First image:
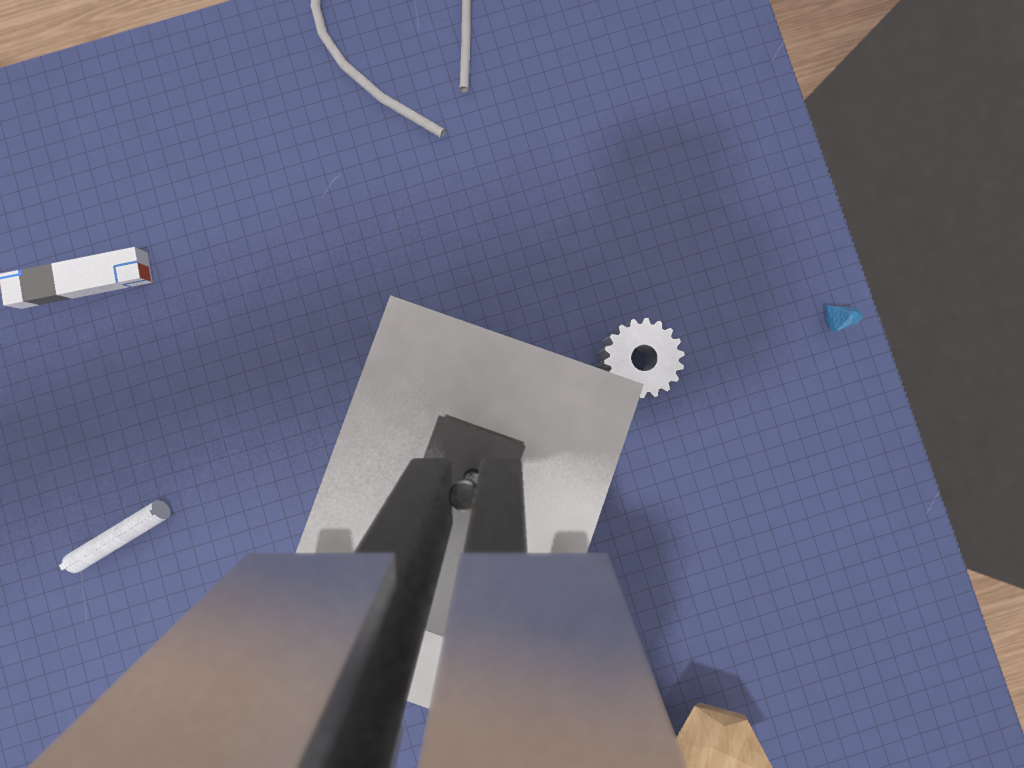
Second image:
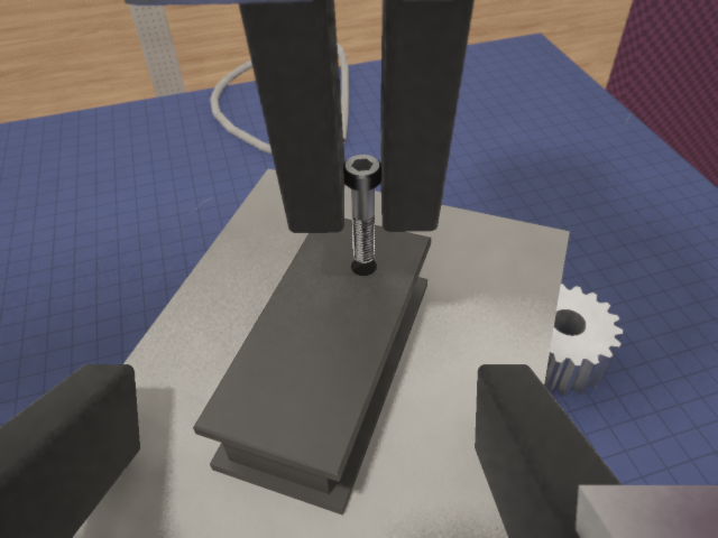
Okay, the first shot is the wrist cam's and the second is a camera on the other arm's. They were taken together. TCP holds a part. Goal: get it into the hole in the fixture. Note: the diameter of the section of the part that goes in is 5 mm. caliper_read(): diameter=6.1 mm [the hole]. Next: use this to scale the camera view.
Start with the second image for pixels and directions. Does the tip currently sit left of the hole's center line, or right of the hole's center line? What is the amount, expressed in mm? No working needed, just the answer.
0.1 mm right
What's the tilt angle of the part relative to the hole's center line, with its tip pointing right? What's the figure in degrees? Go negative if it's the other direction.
0
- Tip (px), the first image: [472, 480]
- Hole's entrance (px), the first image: [472, 477]
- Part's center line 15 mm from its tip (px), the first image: [467, 488]
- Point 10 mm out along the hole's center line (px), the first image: [470, 483]
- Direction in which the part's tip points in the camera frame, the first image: [0.00, 0.05, 1.00]
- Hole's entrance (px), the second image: [363, 266]
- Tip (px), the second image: [364, 256]
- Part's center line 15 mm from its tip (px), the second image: [363, 206]
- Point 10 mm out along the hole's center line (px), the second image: [363, 235]
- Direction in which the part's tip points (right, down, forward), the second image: [0.01, 0.69, 0.73]
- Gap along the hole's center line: 3.6 mm
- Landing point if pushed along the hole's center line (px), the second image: [364, 266]
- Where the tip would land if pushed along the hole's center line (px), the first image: [473, 478]
